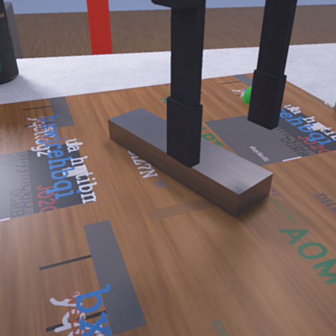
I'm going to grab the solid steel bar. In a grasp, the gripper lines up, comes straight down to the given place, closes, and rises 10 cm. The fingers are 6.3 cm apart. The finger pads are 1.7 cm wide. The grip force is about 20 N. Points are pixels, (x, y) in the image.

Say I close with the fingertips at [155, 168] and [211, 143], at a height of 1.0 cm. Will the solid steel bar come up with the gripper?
Yes
